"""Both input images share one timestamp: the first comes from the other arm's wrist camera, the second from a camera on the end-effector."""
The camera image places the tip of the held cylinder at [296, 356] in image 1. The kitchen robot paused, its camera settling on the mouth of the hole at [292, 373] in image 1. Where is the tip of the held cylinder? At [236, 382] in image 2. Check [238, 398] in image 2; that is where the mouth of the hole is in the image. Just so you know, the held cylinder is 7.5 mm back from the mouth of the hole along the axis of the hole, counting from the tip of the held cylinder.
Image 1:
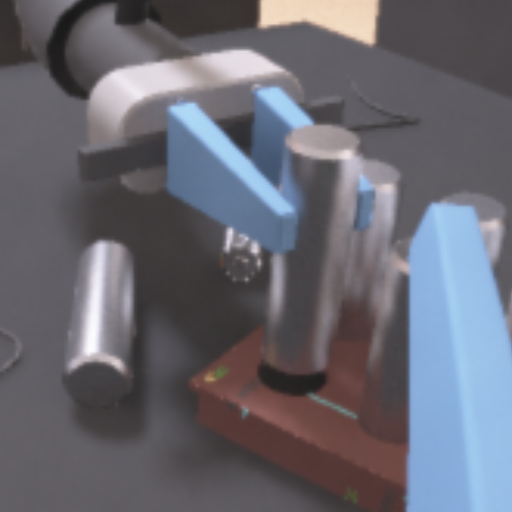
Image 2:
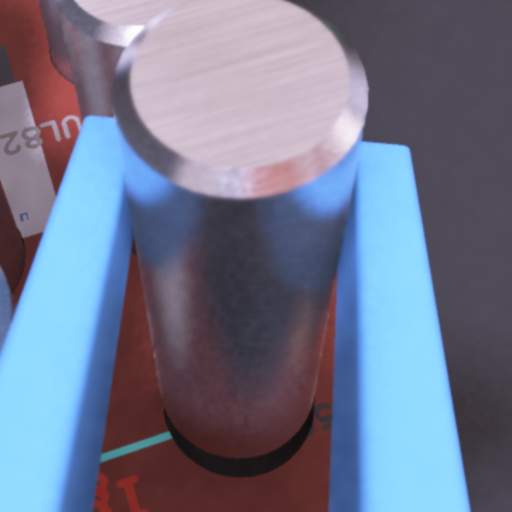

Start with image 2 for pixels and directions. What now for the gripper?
It's lined up and straight, so slide it straight in.
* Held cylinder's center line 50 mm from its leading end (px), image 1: [313, 236]
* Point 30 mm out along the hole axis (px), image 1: [302, 305]
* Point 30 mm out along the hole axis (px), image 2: [239, 329]
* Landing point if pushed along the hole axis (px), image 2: [236, 398]
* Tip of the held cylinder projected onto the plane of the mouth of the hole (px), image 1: [293, 373]

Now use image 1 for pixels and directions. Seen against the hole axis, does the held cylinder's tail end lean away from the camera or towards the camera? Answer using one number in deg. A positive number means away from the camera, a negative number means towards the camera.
0

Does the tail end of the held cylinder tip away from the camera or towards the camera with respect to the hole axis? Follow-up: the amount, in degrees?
0°

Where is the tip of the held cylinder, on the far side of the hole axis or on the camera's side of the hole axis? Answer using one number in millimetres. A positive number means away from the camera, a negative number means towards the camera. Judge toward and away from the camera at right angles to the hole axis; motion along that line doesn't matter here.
0.2
